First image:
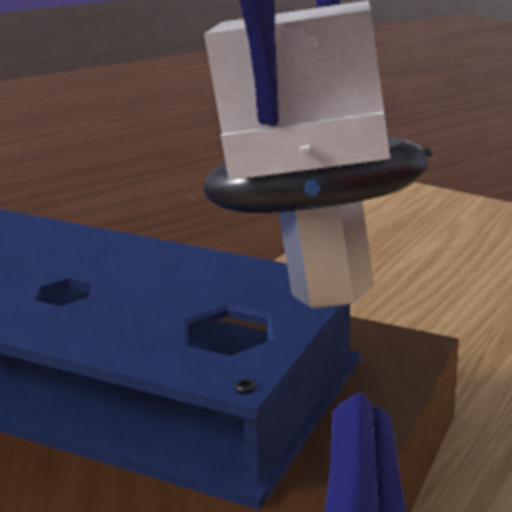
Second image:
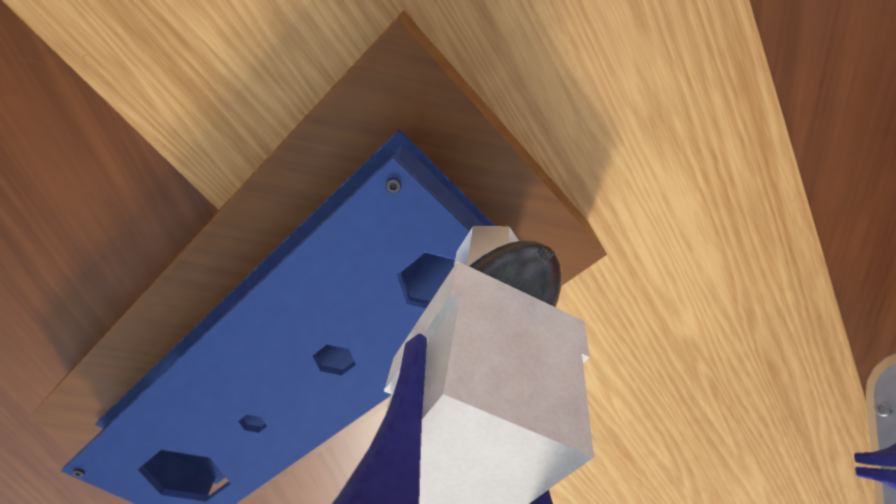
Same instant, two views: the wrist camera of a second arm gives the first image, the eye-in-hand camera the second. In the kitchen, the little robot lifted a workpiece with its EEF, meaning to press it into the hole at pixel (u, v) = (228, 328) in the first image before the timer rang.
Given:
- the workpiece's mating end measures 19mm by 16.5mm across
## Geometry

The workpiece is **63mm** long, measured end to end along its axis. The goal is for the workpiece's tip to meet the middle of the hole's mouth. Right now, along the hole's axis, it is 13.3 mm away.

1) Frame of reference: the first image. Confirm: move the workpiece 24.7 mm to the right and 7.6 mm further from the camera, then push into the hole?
Not yet. That move goes the wrong way. Swing the workpiece's back end 8 deg to the right and 6 deg nearer to the camera, pivoting on its tip. Roll it 21 deg clockwise, as seen from its back end. Move the workpiece 24.7 mm to the left and 7.6 mm further from the camera. Then push it straight in.
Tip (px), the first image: (333, 292)
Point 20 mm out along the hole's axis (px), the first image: (225, 253)
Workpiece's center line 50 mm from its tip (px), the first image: (300, 78)
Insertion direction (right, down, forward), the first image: [0.00, 0.94, 0.35]
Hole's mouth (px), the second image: (433, 282)
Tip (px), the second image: (491, 250)
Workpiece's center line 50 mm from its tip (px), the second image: (475, 406)
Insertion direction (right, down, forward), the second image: [-0.02, -0.52, 0.85]
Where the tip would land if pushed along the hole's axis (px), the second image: (487, 226)
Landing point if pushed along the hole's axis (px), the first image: (333, 342)
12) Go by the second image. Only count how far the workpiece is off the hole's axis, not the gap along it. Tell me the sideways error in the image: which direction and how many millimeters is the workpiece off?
Right, 17.7 mm
